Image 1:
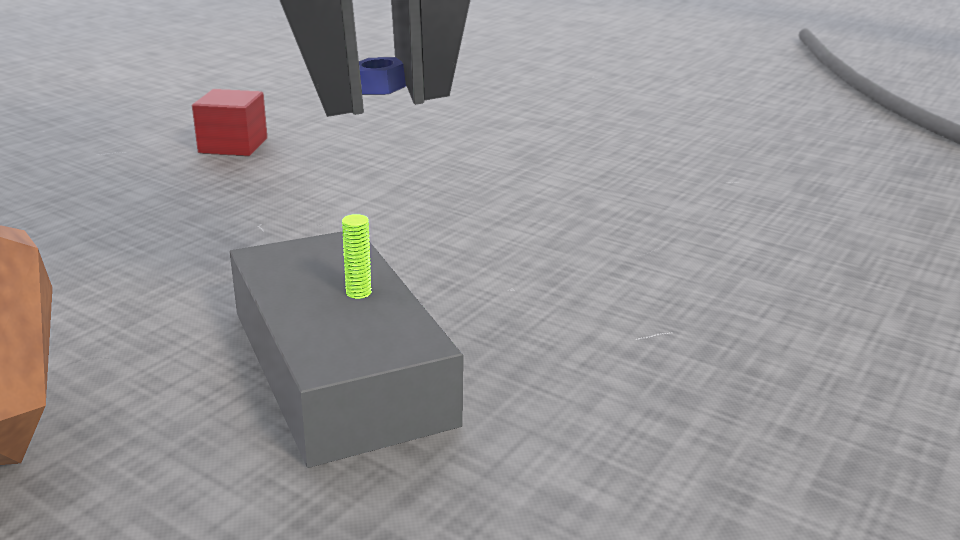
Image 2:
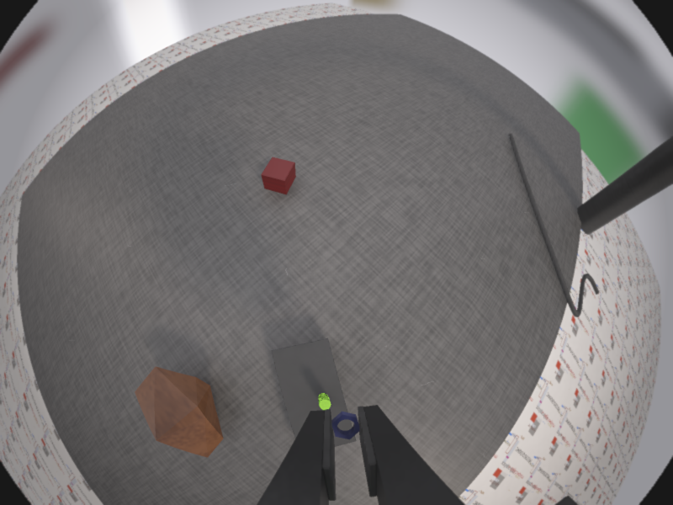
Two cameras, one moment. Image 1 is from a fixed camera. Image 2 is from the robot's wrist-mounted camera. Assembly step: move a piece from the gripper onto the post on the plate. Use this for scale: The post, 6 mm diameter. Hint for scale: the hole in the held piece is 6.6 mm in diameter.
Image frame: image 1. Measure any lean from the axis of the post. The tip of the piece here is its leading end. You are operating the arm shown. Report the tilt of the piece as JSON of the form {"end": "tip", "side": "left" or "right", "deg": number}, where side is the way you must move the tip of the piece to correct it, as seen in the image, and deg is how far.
{"end": "tip", "side": "left", "deg": 4}

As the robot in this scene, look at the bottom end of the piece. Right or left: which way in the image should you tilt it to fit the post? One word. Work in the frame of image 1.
left

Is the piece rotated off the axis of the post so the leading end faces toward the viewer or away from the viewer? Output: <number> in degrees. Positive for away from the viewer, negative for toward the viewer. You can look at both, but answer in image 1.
+1

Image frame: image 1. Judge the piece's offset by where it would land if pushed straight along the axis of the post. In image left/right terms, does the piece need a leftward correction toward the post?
Yes

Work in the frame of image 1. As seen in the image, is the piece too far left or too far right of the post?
Too far right
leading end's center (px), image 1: (380, 88)
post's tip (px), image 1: (355, 219)
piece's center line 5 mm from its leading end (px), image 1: (377, 64)
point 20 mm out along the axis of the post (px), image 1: (351, 132)
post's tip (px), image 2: (325, 404)
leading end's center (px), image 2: (345, 423)
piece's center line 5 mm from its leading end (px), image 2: (346, 427)
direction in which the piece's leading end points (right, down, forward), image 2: [-0.02, 0.35, 0.94]
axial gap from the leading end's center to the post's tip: 29.6 mm
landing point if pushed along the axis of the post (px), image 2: (337, 406)
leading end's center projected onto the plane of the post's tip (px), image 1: (384, 219)

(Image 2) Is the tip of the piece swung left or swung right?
It's swung right.

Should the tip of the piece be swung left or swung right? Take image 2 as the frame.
It should be swung left.
